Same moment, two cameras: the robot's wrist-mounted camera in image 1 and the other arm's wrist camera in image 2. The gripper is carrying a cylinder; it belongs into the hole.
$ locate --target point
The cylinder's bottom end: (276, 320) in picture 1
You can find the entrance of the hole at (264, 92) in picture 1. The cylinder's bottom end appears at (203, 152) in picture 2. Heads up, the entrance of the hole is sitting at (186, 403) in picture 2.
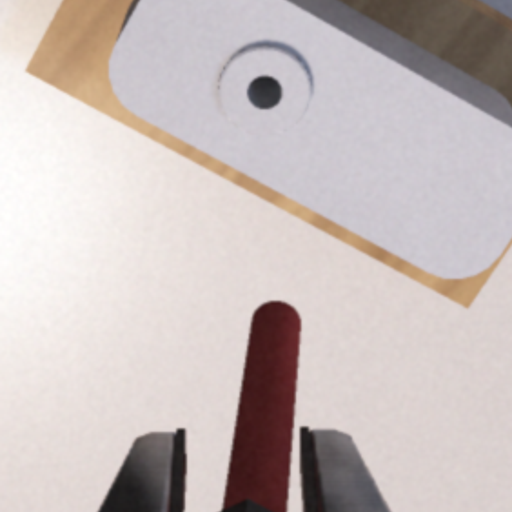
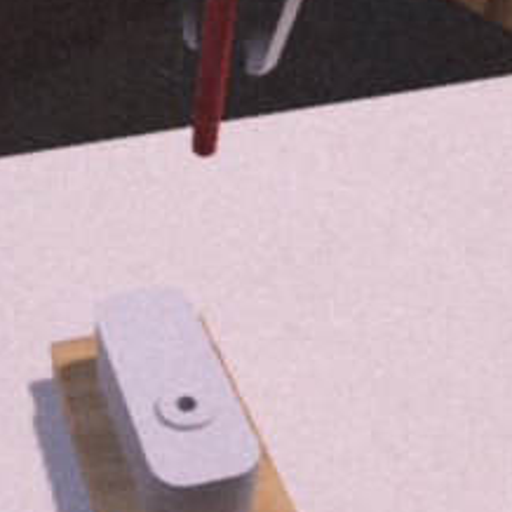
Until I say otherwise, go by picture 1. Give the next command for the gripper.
Tilt the cylinder's rear end 4.3° to the right, pivoting on its leading end. Shift the cylinder 2 mm toward the viewer. Then push it straight in.
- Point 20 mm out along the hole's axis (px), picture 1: (266, 130)
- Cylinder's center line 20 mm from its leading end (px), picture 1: (266, 412)
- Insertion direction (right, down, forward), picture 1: [-0.02, -0.30, 0.95]
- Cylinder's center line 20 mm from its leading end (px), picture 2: (212, 71)
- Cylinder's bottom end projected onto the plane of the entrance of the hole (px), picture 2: (191, 399)
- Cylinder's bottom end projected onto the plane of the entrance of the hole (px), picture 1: (266, 105)
